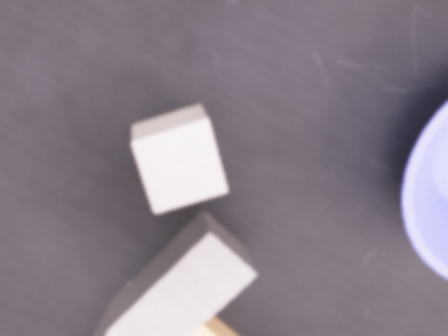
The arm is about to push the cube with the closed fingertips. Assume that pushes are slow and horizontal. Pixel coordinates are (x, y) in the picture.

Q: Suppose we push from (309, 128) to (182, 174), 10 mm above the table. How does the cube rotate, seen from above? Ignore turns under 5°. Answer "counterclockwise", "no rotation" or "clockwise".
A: clockwise
